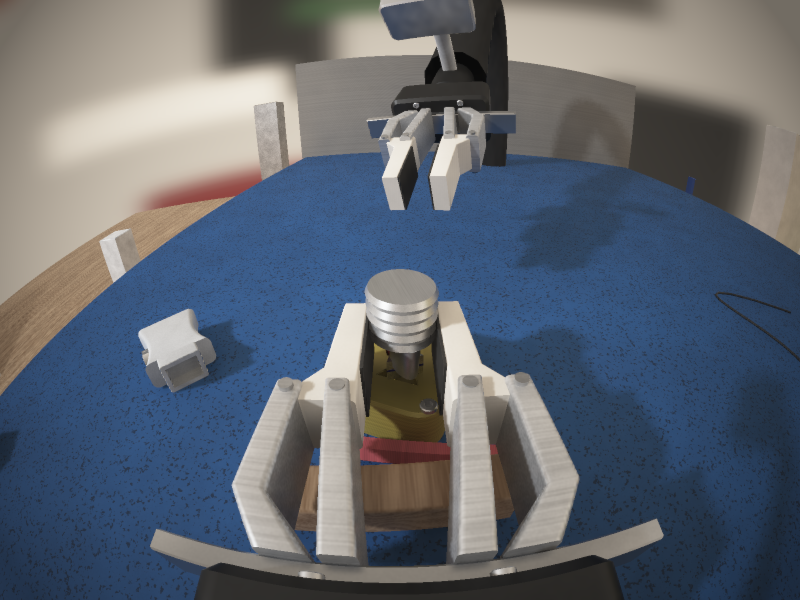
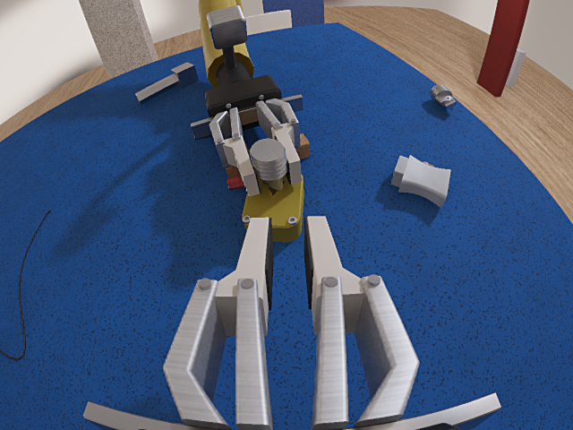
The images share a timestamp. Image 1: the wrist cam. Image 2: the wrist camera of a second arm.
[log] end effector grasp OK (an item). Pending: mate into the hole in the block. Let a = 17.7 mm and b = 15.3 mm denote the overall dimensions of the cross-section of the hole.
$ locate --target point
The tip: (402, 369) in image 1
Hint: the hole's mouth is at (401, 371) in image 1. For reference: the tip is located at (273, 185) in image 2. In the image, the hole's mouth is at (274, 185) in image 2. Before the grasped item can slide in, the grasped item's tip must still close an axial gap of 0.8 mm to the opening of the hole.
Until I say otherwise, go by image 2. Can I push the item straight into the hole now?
Not yet. Roll the item 38° clockwise, as seen from its top. Then guide it straight in.
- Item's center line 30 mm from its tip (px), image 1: (401, 308)
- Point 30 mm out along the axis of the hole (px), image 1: (399, 310)
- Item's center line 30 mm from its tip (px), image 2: (268, 159)
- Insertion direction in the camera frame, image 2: [0.08, 0.59, 0.80]
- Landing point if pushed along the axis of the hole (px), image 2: (273, 185)
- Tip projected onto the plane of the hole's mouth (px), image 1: (402, 371)
